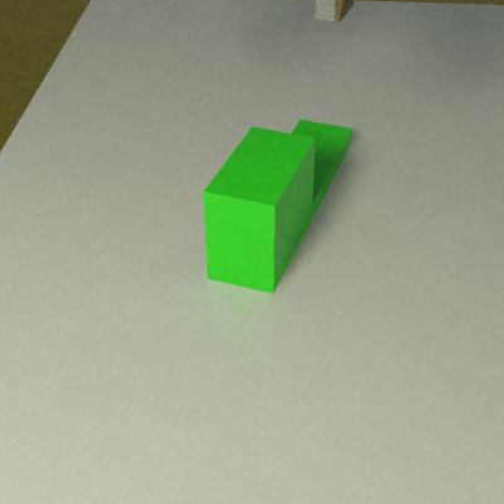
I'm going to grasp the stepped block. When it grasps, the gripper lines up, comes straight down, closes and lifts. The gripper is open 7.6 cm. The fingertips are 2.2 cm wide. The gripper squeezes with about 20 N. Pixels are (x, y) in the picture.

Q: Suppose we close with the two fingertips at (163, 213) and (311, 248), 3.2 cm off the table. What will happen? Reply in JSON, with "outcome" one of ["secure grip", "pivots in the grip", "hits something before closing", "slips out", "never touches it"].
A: {"outcome": "secure grip"}
